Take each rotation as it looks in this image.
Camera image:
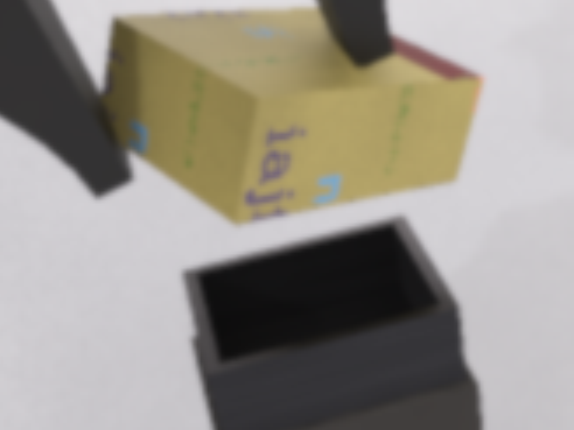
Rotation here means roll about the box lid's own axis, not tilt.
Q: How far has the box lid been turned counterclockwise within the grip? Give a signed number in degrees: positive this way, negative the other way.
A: +28

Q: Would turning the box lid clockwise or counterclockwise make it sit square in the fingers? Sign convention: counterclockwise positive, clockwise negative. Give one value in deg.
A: -28
